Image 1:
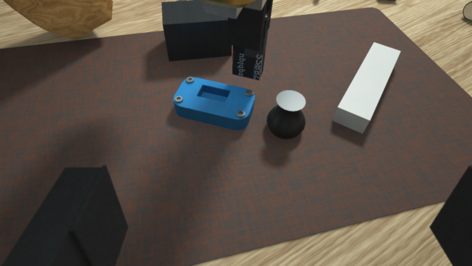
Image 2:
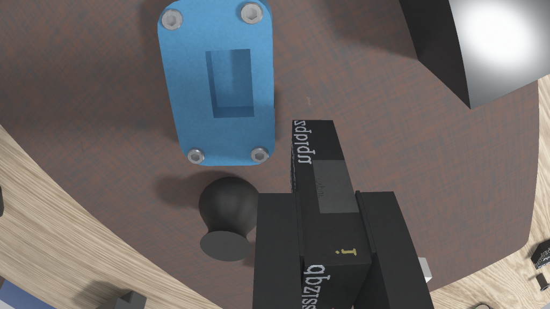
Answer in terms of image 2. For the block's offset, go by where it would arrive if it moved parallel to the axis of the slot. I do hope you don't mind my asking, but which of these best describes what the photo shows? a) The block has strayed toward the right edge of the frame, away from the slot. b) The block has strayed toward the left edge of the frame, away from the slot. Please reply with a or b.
a

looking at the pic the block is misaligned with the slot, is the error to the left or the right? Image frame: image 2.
to the right

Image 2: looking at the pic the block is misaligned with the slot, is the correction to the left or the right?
to the left

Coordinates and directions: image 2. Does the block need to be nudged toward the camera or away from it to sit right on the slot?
Toward it

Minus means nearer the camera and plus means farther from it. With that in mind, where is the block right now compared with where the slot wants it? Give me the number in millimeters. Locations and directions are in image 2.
+19 mm

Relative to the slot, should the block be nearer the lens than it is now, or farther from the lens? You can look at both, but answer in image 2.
Nearer
